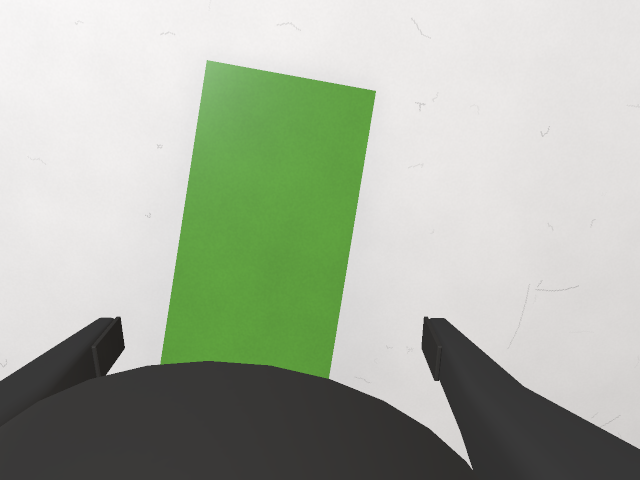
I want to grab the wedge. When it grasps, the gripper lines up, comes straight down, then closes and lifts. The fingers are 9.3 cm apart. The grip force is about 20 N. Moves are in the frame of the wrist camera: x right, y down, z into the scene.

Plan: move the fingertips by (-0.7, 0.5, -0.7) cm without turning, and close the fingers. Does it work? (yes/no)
no
